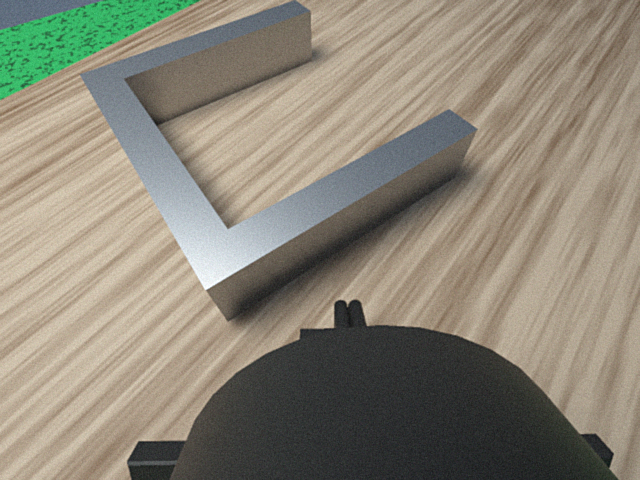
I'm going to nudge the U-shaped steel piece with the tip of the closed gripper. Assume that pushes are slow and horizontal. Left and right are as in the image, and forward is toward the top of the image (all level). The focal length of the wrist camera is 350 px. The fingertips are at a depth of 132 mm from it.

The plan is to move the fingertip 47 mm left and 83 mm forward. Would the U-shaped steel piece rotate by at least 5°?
No
